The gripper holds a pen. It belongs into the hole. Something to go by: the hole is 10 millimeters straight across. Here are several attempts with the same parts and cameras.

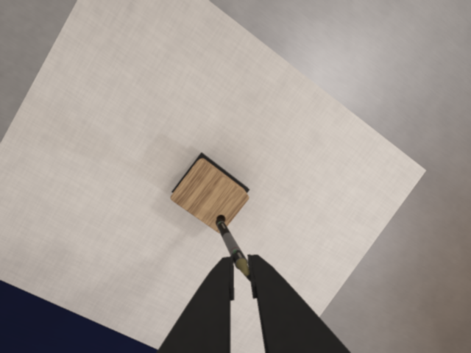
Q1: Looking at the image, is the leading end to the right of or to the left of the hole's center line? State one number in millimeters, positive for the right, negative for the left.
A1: -1.8

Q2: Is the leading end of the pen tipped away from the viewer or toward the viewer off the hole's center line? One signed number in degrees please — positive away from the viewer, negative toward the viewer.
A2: 0
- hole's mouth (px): (220, 219)

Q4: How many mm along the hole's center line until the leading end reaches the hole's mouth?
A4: Hard to tell from this far: roughly 0 to 15 mm. A closer look would help.

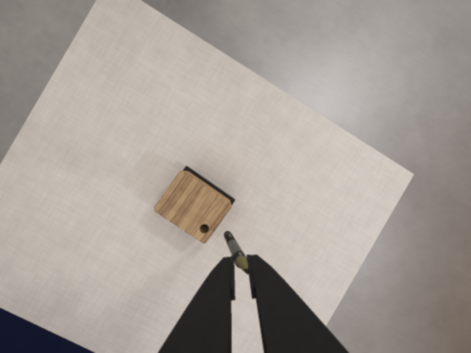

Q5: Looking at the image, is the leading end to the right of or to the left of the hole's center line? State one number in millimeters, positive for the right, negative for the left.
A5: 24.5

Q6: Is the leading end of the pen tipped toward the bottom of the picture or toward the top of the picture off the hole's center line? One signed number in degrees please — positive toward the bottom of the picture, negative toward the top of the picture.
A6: 4
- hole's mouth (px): (204, 228)

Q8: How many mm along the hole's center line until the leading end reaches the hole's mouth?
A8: Hard to tell when looking along the axis: roughly 0 to 15 mm. A side view would settle it.

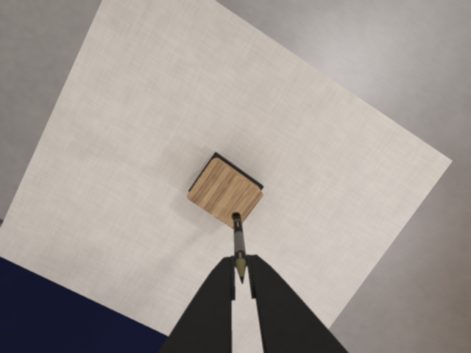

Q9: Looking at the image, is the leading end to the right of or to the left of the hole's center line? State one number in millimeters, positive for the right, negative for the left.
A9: 1.2

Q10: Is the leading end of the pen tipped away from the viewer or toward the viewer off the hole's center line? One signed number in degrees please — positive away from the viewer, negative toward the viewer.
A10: 0
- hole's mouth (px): (236, 216)

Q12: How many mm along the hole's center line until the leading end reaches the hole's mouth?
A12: Hard to tell from this far: roughly 0 to 18 mm. A closer look would help.
